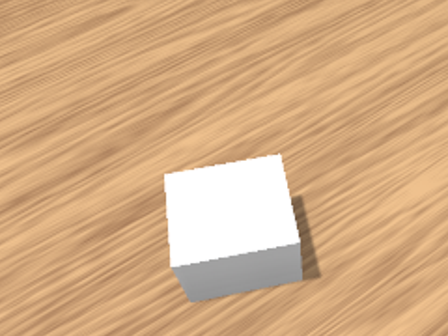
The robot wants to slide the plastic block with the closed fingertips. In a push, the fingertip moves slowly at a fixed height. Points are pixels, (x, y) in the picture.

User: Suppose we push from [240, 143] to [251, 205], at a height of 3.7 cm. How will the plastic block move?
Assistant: It slides, and turns clockwise by about 20° (seen from above).
